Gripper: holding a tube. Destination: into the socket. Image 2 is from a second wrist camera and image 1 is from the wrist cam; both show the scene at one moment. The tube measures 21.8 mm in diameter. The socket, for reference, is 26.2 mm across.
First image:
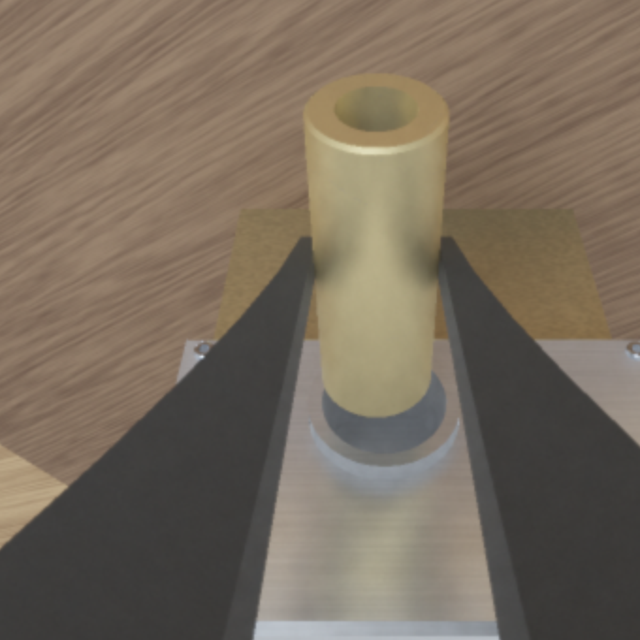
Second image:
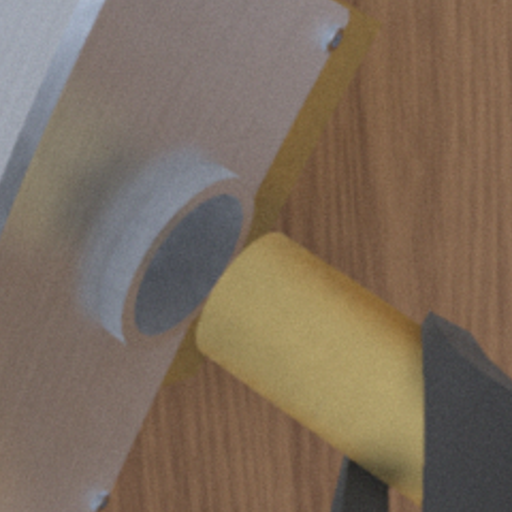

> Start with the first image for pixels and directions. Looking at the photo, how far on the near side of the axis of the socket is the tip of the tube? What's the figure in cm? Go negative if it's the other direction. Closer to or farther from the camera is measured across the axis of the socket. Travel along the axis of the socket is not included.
0.1

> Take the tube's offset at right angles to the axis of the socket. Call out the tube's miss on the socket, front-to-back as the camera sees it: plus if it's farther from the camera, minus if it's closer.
-1 mm

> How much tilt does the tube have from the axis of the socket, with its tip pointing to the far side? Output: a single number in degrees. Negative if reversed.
1

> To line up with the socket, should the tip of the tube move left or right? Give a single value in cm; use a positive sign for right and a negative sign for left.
0.2

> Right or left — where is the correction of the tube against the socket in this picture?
Right
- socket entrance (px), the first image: [384, 399]
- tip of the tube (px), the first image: [376, 371]
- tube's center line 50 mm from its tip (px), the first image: [376, 170]
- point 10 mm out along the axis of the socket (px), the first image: [384, 369]
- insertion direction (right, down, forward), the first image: [0.00, 0.76, 0.65]
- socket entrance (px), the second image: [190, 266]
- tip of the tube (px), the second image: [243, 293]
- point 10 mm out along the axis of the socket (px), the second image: [238, 299]
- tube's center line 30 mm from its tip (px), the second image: [403, 403]
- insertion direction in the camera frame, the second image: [-0.82, -0.55, 0.17]
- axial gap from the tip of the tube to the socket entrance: 1.1 cm
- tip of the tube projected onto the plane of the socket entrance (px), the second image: [190, 257]
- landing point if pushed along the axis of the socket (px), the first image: [376, 404]
